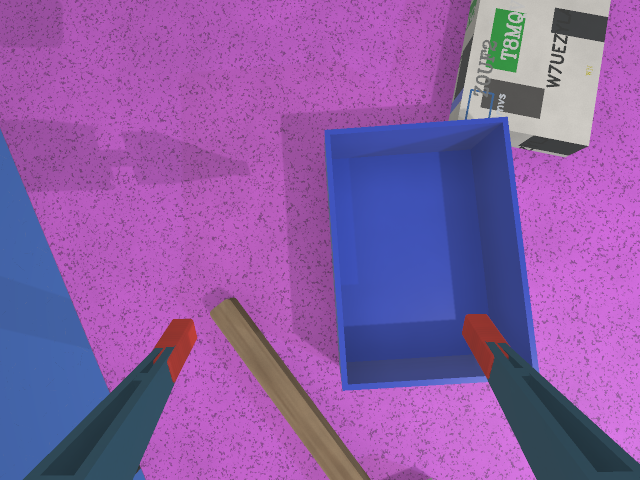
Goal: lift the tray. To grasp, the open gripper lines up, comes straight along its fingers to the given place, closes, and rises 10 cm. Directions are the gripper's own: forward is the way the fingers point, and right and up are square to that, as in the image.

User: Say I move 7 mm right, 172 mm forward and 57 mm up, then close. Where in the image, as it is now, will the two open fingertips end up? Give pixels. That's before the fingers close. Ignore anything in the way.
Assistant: (270, 120) and (397, 116)

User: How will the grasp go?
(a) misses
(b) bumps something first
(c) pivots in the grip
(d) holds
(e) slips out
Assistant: b
